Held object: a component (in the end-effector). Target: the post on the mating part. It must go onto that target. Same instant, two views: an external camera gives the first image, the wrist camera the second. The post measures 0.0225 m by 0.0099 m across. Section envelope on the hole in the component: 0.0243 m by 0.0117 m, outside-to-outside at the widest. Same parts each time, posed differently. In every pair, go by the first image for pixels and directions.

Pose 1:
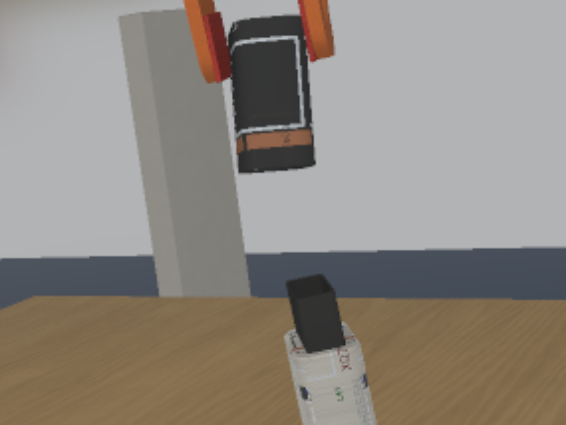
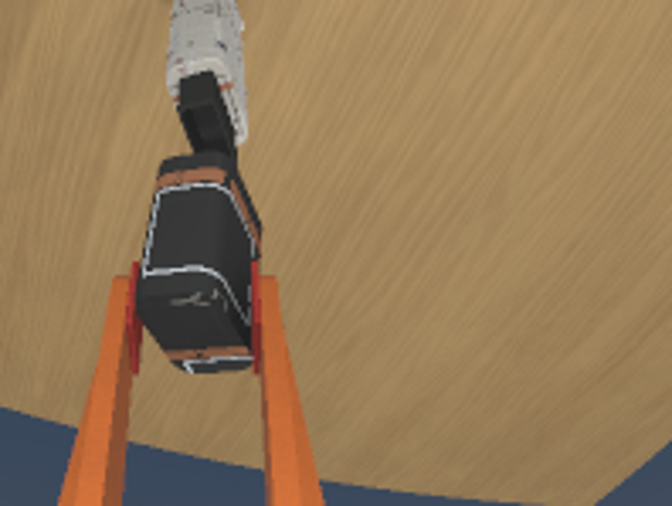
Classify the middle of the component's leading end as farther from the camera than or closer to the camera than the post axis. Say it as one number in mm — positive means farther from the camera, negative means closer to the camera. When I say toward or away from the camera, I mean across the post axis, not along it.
-6.2

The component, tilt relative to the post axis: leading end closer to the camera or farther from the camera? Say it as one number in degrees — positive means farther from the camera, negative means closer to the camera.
-8

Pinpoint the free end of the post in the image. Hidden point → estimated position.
(309, 286)

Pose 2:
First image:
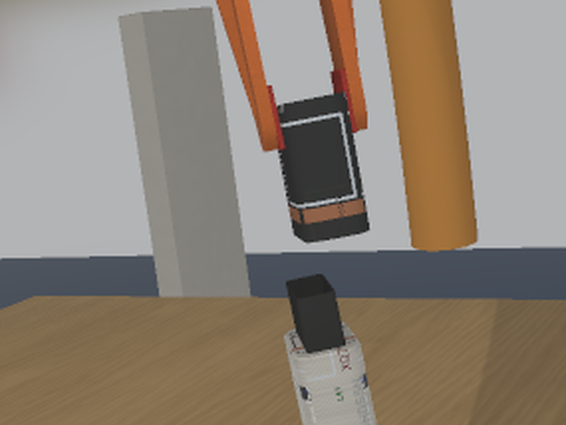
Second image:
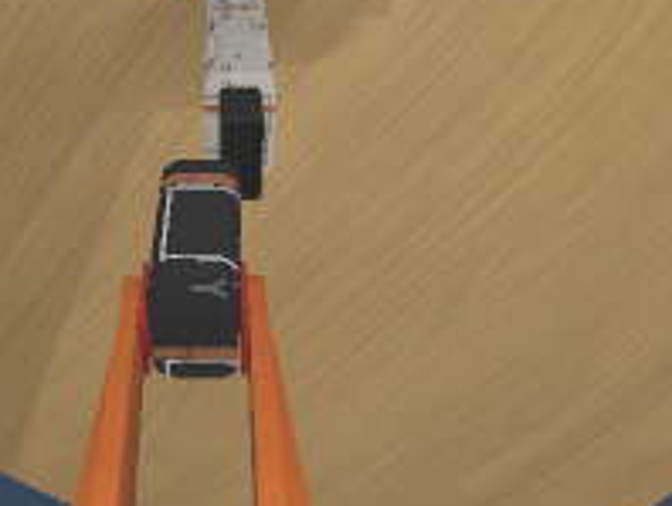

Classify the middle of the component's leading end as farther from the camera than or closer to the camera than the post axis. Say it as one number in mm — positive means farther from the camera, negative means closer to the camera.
7.7

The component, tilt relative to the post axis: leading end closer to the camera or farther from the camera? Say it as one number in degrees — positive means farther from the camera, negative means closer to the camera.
-4

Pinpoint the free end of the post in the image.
(309, 286)

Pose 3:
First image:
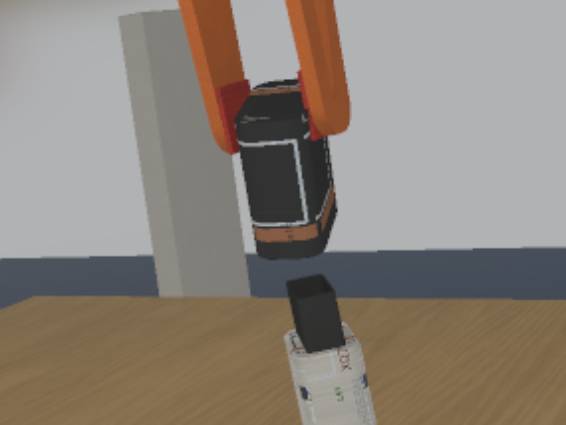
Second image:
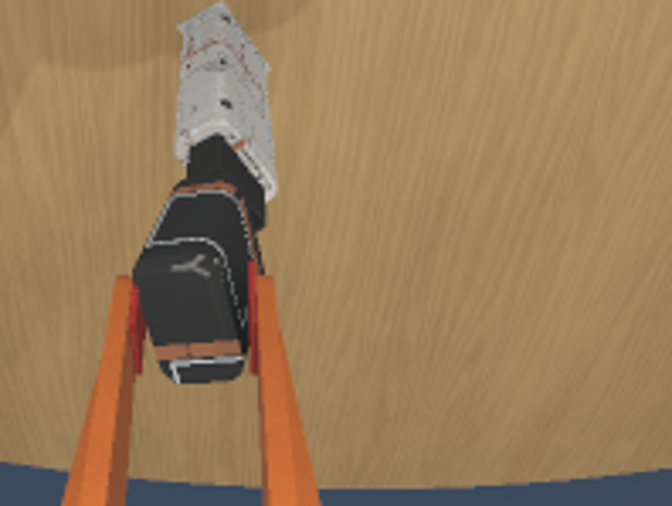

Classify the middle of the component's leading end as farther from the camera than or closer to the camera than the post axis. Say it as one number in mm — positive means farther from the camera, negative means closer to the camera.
-4.3

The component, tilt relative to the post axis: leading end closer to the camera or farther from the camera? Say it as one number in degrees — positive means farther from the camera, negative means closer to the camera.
15

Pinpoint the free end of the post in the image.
(309, 286)
